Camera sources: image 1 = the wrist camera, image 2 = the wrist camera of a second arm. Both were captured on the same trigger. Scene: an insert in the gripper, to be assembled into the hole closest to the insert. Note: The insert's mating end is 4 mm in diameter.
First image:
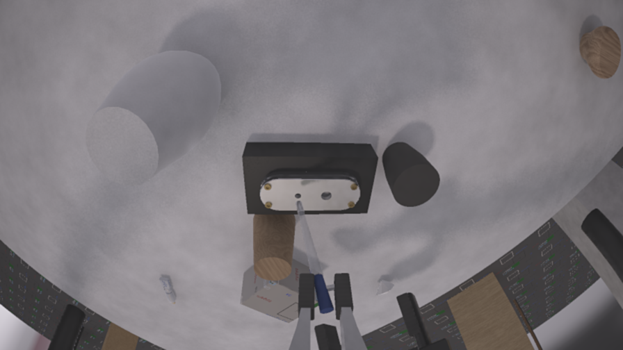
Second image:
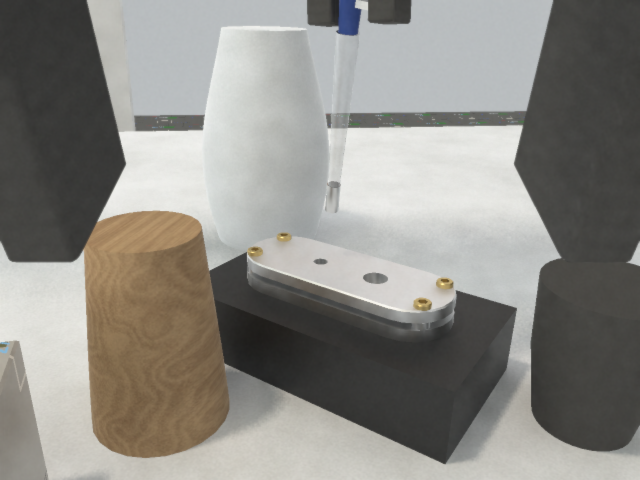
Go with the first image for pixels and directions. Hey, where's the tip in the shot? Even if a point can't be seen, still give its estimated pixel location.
(298, 202)
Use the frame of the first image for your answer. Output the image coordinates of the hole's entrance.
(298, 195)
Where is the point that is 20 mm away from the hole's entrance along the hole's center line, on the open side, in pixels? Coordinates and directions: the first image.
(299, 215)
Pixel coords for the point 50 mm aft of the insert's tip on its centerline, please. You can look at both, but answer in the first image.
(317, 273)
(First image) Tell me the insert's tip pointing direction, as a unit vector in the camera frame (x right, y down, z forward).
[-0.21, -0.64, 0.74]
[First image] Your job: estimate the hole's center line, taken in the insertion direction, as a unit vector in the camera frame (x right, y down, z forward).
[-0.07, -0.53, 0.84]
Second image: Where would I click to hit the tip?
(331, 210)
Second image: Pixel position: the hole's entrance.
(320, 261)
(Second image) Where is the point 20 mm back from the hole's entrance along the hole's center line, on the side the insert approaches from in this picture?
(322, 198)
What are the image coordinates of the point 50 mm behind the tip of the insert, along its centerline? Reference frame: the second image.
(347, 40)
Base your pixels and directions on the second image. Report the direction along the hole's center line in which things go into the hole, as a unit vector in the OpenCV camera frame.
[-0.02, 0.92, 0.39]
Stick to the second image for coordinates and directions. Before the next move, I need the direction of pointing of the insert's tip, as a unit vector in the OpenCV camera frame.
[-0.07, 0.83, 0.56]
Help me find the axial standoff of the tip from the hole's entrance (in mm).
14.9 mm
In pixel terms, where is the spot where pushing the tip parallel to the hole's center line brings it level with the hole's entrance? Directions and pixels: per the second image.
(330, 255)
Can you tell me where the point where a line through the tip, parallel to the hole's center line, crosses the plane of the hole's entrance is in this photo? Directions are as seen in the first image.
(297, 188)
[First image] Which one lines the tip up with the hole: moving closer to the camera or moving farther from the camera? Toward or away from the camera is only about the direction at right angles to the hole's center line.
farther
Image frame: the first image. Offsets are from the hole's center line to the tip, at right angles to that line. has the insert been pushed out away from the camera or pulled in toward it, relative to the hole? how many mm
pulled in toward the camera, 5.7 mm
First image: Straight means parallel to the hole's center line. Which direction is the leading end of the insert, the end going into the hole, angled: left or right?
left
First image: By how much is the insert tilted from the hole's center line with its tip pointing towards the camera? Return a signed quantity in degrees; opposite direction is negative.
8.4
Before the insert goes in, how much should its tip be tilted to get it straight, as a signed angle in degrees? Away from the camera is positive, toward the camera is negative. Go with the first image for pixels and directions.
+8.4°
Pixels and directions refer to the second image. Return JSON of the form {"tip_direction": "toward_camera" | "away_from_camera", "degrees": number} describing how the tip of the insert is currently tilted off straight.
{"tip_direction": "away_from_camera", "degrees": 11.1}
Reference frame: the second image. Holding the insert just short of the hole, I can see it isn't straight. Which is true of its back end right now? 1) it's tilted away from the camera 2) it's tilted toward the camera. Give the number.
2
